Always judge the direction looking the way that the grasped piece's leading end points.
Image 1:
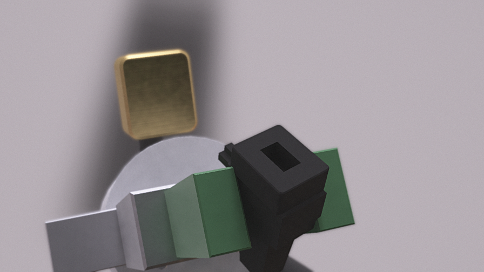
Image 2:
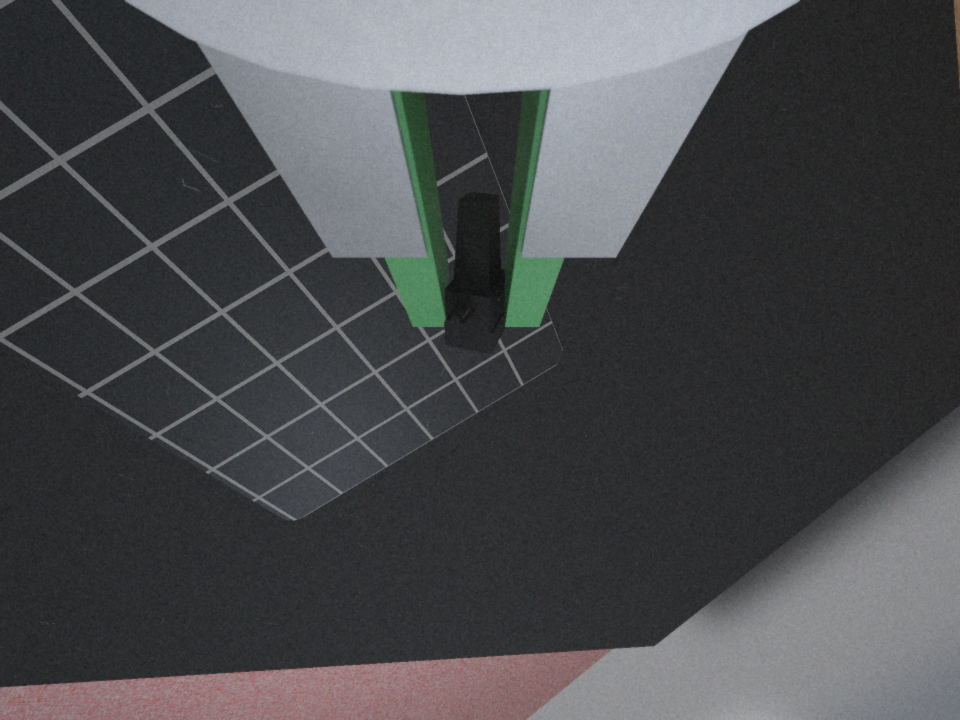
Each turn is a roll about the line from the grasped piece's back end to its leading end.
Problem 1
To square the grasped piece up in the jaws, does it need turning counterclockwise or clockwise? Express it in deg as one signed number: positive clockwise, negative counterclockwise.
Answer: -18

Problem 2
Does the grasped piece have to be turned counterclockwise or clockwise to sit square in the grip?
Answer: Counterclockwise

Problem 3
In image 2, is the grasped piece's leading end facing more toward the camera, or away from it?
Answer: Away
